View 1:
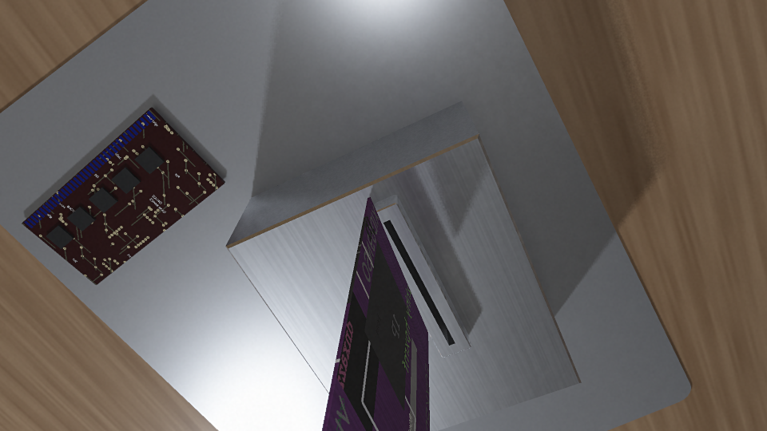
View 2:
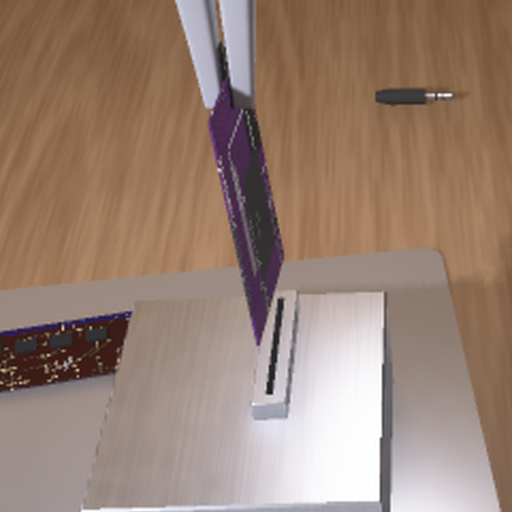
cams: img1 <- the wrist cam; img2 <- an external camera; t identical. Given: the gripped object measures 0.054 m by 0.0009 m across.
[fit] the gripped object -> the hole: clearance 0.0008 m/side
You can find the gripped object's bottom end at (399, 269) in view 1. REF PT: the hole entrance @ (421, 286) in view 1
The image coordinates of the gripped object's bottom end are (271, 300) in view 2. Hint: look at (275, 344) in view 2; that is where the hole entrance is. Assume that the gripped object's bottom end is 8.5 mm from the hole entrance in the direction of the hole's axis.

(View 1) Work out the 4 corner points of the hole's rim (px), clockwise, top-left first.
(383, 222), (390, 219), (455, 343), (449, 345)
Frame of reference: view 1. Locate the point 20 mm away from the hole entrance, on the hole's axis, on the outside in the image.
(425, 322)
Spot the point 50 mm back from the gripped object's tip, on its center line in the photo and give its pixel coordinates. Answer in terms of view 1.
(392, 386)
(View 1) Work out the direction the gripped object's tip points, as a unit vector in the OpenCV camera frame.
[0.06, -0.48, 0.88]
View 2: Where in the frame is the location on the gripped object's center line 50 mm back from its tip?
(245, 177)
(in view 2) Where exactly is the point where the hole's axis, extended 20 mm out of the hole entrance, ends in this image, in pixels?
(269, 296)
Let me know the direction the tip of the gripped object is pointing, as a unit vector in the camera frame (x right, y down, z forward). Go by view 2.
[0.12, 0.81, 0.57]
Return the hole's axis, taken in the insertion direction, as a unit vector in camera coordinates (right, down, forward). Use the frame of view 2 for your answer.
[0.05, 0.82, 0.58]
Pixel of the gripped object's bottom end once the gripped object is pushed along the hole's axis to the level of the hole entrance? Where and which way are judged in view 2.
(273, 319)
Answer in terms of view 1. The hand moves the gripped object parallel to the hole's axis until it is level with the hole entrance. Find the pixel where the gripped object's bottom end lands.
(399, 255)
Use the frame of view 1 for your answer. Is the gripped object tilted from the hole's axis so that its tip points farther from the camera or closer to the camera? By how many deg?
closer, 1.5 degrees
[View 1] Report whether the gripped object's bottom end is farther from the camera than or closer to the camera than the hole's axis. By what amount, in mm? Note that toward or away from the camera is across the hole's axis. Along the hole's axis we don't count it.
closer, 12.9 mm
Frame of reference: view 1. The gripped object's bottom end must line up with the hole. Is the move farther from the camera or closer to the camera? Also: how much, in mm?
farther, 12.9 mm
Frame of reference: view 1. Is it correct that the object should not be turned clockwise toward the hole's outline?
Yes
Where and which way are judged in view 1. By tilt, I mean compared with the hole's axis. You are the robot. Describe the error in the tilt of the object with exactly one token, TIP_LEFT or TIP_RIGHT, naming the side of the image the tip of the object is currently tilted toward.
TIP_RIGHT
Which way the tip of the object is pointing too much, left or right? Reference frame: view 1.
It points too much to the right.
